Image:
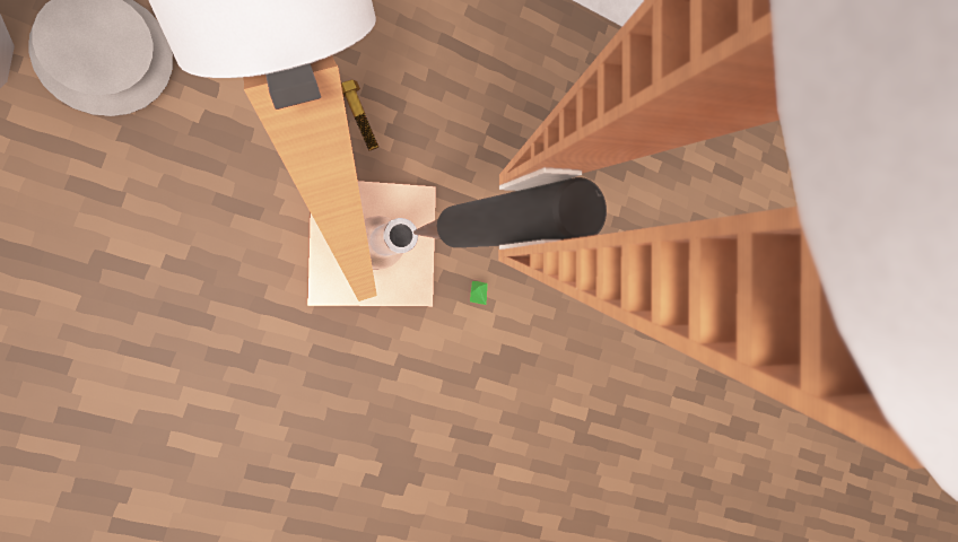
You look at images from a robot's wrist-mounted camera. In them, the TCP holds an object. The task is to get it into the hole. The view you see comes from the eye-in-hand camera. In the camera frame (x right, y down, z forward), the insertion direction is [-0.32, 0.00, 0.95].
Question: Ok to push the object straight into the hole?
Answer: Not yet. Tilt the object's back end 6° to the left, pivoting on its tip. Move the object 1 mm to the right and 1 mm toward the top of the picture. Then slide it straight in.
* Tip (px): (415, 232)
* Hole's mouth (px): (401, 235)
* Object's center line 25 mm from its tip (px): (435, 229)
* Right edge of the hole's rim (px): (412, 235)
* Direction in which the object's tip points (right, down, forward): [-0.41, -0.02, 0.91]
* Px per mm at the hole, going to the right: 2.1
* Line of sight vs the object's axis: 18°
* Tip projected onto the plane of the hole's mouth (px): (399, 237)
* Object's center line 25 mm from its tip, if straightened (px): (429, 228)
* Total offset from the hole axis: 1 mm
